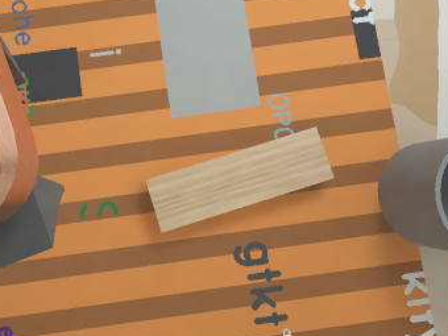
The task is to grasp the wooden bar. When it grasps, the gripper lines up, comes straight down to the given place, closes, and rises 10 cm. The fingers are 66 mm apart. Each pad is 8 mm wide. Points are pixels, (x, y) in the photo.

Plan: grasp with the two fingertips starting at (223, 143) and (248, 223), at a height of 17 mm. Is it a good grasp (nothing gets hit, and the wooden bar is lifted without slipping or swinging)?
Yes
